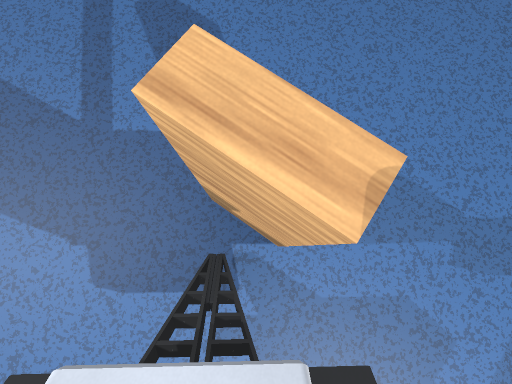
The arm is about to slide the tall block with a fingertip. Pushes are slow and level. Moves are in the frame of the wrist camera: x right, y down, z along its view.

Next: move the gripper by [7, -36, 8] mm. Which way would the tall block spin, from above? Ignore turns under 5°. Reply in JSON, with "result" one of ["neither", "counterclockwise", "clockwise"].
{"result": "clockwise"}
